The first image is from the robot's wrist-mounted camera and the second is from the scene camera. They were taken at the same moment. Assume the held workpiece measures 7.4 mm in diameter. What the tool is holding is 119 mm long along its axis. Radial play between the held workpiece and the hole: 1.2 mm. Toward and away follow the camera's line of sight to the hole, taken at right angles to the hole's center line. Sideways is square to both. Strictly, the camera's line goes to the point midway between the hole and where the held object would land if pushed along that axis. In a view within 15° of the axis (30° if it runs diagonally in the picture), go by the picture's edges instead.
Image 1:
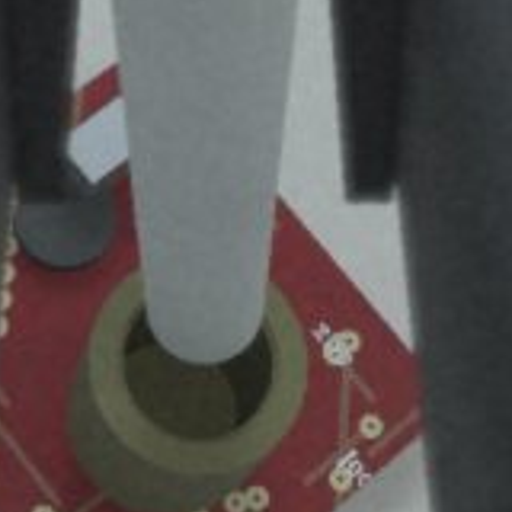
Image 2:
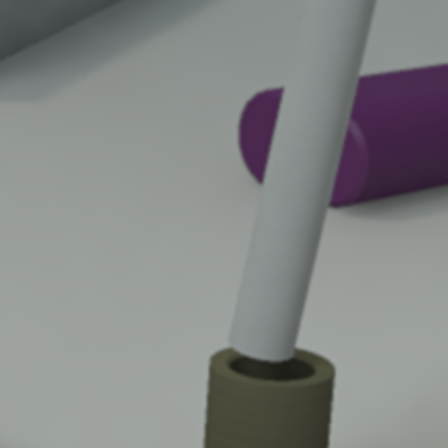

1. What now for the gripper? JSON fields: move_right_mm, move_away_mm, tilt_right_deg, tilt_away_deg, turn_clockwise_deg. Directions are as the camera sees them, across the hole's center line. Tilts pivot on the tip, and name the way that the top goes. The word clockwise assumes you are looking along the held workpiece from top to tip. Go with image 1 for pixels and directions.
{"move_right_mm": 1.5, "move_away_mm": -2.5, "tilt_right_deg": 6, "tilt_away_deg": 6, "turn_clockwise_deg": 0}
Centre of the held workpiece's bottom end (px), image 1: x=204, y=304
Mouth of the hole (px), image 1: x=199, y=361
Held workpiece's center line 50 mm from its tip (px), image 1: x=204, y=41
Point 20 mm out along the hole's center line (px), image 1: x=248, y=279
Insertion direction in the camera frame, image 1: [-0.14, 0.43, 0.89]
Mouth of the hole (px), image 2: x=272, y=365
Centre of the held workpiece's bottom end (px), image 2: x=260, y=346
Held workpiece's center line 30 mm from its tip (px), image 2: x=319, y=90
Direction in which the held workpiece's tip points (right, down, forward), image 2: [-0.25, 0.91, 0.34]
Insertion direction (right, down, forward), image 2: [-0.11, 0.94, 0.31]
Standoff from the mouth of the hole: 2.9 mm
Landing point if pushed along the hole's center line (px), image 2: x=258, y=371
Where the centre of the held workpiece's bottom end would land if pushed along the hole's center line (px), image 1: x=198, y=316

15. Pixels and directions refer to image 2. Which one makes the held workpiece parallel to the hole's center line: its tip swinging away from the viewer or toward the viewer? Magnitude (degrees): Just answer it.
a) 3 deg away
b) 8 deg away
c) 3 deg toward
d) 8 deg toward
c

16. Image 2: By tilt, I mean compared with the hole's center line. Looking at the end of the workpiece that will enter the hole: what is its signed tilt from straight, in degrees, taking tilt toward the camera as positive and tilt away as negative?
-3°

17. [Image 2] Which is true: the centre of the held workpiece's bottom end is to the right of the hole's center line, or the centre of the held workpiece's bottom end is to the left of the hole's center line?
Left

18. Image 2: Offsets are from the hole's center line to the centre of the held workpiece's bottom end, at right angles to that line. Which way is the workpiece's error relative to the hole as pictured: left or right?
Left

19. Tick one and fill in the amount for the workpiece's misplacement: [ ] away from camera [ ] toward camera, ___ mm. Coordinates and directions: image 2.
Toward camera, 2.5 mm

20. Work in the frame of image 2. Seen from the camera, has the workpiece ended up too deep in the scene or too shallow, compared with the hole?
Too shallow
